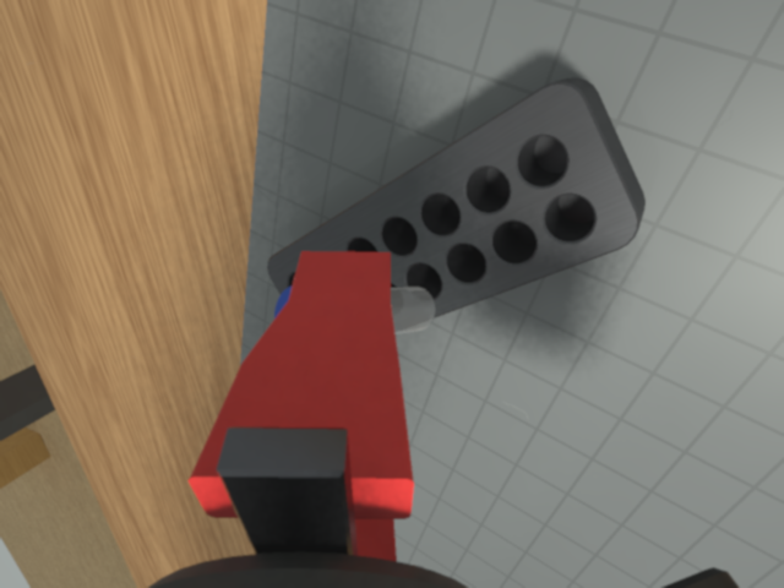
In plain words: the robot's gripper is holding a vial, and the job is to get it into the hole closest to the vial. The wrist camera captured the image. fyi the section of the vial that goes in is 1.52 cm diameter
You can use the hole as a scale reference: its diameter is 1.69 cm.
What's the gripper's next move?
Tilt the vial's rear end 9° right and 20° down in the image, pivoting on its tip. Shift the vial 3 mm right and 4 mm up in the image. Then push it straight in.
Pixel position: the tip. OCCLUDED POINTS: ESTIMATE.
[417, 308]
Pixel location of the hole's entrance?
[465, 264]
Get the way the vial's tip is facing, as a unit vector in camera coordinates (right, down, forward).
[0.57, -0.05, 0.82]
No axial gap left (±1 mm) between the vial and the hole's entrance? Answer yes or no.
No
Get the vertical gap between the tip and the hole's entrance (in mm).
37 mm
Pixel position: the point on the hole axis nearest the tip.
[426, 301]
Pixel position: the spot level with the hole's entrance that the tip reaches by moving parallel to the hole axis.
[457, 271]
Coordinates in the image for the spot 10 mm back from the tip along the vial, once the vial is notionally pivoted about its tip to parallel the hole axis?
[404, 321]
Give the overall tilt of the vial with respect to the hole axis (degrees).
22°
